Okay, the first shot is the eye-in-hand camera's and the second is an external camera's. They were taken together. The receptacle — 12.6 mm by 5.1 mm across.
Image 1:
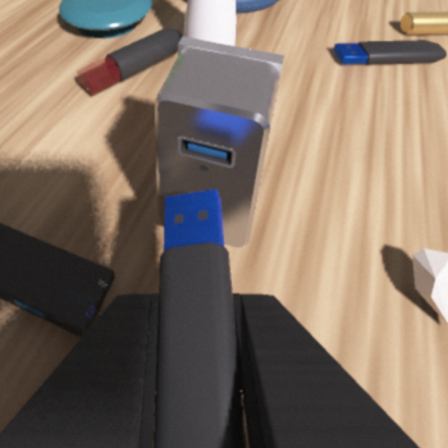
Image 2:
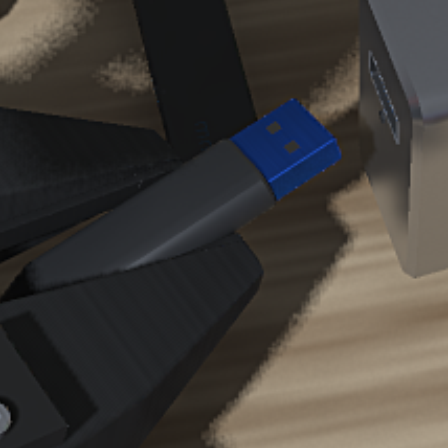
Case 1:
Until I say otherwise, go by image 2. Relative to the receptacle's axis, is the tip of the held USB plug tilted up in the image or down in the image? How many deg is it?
18° up
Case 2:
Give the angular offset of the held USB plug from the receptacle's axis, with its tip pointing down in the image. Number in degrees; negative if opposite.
-18
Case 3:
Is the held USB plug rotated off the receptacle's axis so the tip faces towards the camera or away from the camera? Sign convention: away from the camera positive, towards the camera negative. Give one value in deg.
+5
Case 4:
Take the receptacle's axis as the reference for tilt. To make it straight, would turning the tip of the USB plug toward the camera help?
Yes
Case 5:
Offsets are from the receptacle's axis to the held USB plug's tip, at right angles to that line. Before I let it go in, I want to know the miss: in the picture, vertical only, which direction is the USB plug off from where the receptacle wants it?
Down
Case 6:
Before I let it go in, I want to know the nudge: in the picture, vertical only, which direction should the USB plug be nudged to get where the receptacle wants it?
Up
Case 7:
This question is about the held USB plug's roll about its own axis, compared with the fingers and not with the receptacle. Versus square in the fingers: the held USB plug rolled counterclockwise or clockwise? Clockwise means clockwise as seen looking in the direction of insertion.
counterclockwise
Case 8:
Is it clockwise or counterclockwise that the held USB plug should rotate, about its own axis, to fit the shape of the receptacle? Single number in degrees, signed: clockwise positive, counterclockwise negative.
+16
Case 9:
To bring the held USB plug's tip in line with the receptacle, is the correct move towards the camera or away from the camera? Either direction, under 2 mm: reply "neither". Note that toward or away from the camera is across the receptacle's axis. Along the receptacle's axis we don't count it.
towards
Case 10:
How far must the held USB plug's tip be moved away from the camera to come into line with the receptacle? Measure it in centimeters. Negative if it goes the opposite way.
-0.36
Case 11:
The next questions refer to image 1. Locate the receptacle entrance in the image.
[206, 152]
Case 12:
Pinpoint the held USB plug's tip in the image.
[192, 197]
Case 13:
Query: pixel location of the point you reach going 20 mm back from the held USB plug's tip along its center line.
[195, 297]
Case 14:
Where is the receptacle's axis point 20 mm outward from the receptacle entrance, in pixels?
[181, 227]
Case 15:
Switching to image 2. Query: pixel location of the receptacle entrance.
[383, 97]
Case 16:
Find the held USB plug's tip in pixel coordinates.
[318, 127]
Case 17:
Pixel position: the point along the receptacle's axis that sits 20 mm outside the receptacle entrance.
[253, 131]
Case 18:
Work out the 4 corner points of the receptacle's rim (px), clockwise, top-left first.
[370, 53], [397, 122], [397, 140], [370, 73]
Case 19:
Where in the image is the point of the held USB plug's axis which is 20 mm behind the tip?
[205, 199]
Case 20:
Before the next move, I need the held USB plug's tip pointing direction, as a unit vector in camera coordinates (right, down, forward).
[0.80, -0.54, 0.26]
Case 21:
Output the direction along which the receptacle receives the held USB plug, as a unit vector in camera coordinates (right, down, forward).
[0.94, -0.27, 0.20]
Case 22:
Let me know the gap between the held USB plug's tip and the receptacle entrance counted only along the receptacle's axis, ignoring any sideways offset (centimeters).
1.01
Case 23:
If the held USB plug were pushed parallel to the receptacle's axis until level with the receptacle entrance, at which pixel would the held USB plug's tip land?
[383, 109]
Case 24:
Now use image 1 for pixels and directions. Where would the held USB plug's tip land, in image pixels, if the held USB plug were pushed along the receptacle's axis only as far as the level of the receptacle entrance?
[204, 162]
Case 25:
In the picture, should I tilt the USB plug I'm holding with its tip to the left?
No
